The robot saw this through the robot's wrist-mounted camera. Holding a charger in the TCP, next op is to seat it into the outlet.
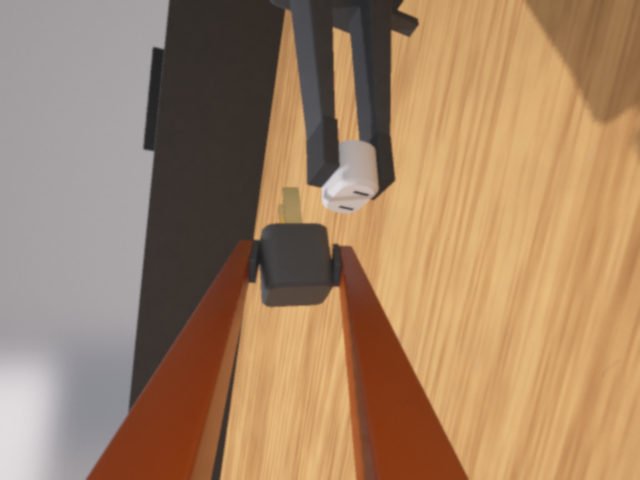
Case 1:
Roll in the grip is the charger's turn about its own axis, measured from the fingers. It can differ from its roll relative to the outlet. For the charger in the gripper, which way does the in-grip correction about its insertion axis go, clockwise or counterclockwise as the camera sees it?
counterclockwise
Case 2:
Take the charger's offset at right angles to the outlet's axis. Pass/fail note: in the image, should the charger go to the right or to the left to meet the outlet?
To the right
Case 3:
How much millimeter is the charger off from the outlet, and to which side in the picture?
26.3 mm to the left
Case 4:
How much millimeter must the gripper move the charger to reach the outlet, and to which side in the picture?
26.3 mm to the right
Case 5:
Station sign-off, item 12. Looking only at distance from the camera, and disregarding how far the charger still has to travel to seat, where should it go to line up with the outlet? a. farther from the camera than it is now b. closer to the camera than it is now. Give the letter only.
a
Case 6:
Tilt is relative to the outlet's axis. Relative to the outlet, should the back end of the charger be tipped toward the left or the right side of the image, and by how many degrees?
Toward the left side, 5 degrees
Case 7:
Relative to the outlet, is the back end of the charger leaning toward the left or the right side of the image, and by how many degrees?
Toward the right side, 5 degrees
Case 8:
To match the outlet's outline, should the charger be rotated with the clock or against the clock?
with
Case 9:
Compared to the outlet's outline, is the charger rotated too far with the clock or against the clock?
against
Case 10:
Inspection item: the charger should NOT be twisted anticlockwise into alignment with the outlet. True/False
True
